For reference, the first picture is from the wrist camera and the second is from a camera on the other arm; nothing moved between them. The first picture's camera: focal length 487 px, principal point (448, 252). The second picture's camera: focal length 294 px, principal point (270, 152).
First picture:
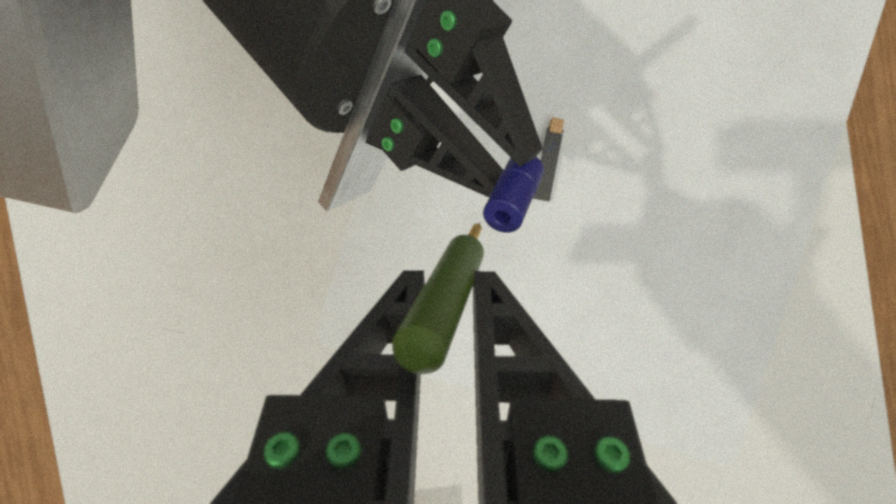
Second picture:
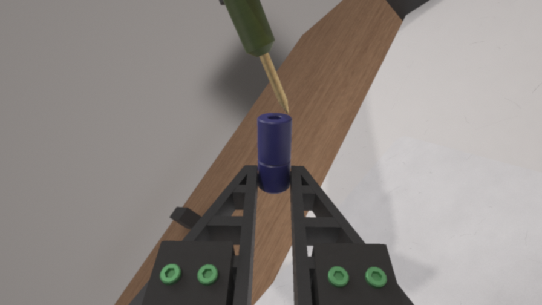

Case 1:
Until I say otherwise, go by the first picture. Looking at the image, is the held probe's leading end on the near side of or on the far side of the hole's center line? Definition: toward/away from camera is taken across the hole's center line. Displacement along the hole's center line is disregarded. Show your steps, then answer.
The first picture: tip at (479, 223), hole at (501, 217)
The second picture: tip at (288, 113), hole at (274, 117)
Let g be the gap along the axis, d the offset away from the first picture's camera, and s the offset to the right in the first picture
s ≈ -4.6 mm
In the first picture it looks 3.7 mm out along the axis: 0.67 g + 0.74 d + 0.02 s = 3.7
In the second picture it looks 1.1 mm out along the axis: 0.96 g + 0.05 d + 0.28 s = 1.1
Solving: g = 2.3 mm, d = 3.0 mm
=> Far side
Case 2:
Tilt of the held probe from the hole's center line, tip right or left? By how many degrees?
Left, 1 degree
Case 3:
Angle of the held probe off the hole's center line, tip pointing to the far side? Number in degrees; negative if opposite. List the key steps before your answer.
If it were straight, the held probe would be seen about 44° from end-on
It's seen about 20° from end-on
Its back end leans 44 - 20 = 24° to the near side, so its tip points to the far side
=> 24
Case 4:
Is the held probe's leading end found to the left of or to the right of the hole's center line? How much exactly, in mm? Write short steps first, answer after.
Tip at (479, 223), hole at (501, 217)
Gap along the axis ≈ 2.3 mm
Pushed straight in, it lands at (481, 217)
Its miss has a component of 17.9 px left
Scale that way ≈ 3.94 px/mm
Offset = 17.9 / 3.94 = 4.5 mm
=> Left, 4.5 mm
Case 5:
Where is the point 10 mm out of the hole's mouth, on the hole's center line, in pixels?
(489, 243)
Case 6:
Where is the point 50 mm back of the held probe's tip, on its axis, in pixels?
(432, 321)
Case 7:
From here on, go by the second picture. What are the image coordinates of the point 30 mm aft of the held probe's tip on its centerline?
(243, 4)
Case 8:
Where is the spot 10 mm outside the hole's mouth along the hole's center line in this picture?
(275, 83)
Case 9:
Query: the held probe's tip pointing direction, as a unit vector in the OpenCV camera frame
[0.39, 0.83, 0.41]
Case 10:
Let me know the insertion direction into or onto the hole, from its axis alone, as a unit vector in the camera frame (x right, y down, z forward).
[-0.01, 0.92, 0.40]
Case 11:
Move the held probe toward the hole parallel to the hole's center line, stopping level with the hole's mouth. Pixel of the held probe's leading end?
(287, 121)
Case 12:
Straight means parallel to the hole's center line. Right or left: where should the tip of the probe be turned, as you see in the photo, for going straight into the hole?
left
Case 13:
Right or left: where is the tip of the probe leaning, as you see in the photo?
right
